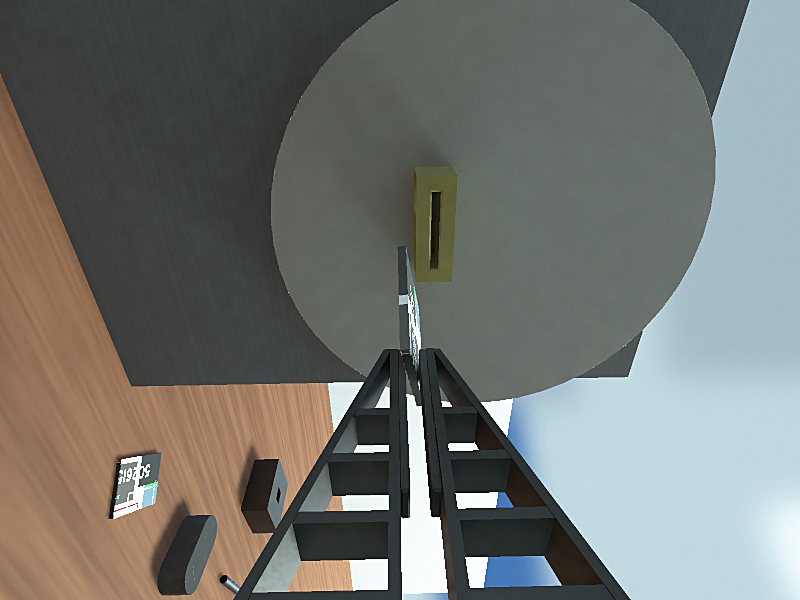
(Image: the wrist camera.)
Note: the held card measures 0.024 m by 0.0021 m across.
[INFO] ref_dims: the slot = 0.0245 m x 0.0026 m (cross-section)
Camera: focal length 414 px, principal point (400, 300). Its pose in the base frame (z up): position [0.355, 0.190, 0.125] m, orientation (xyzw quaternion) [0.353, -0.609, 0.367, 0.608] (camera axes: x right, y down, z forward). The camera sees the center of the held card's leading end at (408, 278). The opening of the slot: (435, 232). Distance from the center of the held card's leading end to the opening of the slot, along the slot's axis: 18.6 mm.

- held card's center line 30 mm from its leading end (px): (413, 373)
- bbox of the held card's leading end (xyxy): [397, 245, 418, 307]
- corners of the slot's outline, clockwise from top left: (432, 192), (441, 192), (438, 268), (430, 269)
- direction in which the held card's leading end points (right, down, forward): [-0.02, -0.74, 0.67]
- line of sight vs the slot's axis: 20°
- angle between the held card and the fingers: 19°
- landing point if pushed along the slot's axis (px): (406, 252)
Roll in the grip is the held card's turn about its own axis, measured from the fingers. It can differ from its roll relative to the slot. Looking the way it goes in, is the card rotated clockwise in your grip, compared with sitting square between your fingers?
No
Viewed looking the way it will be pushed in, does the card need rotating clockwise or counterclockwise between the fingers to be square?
clockwise
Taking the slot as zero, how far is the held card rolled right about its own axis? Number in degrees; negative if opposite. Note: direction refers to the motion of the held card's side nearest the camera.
-9
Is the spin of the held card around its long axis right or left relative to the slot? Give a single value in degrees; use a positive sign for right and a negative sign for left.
-9
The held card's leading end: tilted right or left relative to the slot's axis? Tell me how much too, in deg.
right, 3°
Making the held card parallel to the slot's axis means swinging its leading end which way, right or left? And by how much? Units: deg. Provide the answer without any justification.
left, 3°
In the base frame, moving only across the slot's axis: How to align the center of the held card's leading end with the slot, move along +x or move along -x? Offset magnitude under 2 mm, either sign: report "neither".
+x
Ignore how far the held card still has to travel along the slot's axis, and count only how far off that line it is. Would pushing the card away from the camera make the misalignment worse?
Yes
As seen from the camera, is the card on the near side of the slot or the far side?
far
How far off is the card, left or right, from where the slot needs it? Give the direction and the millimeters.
10 mm left
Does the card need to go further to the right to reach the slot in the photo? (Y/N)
Y
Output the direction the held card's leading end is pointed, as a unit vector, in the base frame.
[0.33, -0.94, 0.00]
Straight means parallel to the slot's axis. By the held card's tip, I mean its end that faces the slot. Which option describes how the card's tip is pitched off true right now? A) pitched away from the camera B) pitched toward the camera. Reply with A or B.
B
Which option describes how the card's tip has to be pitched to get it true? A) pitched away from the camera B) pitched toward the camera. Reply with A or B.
A
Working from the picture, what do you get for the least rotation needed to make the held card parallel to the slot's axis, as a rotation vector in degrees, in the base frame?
[0, 0, -19]
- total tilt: 19°
